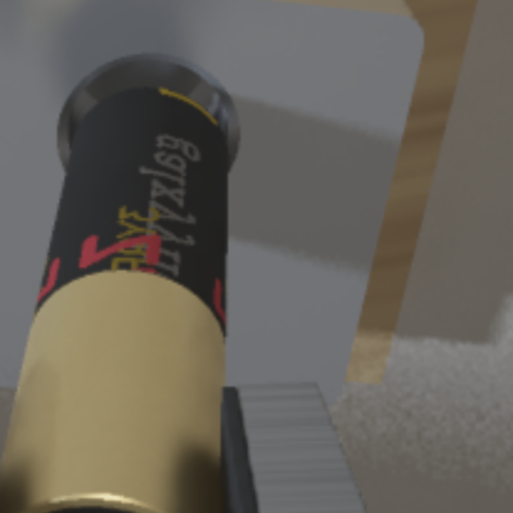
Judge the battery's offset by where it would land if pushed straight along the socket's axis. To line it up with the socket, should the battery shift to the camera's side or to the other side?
the camera's side
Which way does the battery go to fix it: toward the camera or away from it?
Toward the camera, 1.3 mm.
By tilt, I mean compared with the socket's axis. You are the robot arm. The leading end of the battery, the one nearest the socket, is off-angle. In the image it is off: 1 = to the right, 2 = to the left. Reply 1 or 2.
1
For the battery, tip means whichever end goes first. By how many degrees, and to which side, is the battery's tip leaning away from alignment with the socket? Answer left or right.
6 degrees, right
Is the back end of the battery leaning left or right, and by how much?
Left, 6°
